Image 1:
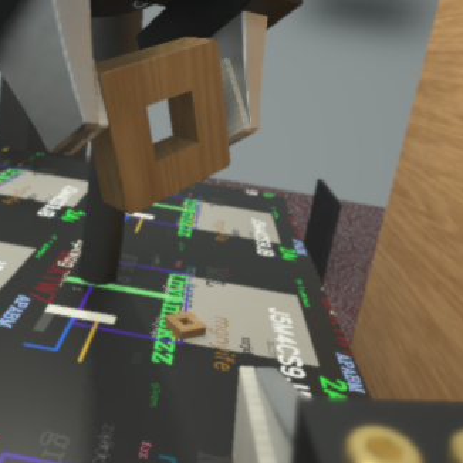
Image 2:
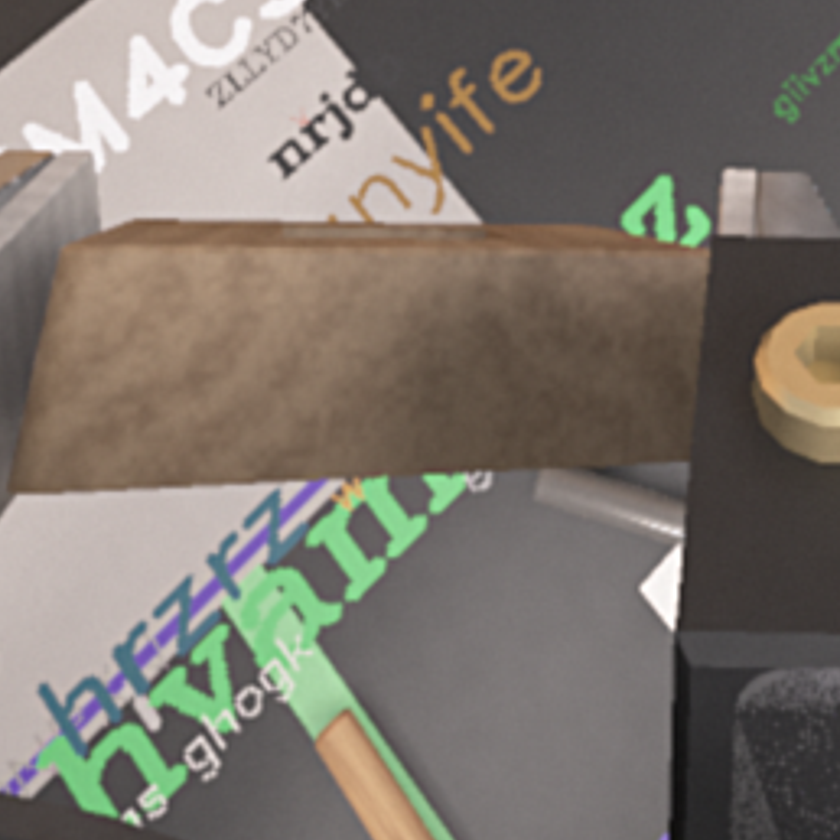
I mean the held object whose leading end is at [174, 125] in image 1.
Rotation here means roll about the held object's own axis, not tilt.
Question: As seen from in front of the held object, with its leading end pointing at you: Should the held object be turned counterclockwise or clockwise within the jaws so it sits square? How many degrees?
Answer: 20° clockwise
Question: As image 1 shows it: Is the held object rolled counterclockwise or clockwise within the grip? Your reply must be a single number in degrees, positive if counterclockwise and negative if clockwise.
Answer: 20
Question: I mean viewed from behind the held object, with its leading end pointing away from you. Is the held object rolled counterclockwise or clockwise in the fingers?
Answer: clockwise
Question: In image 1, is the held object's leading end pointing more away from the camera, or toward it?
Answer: toward
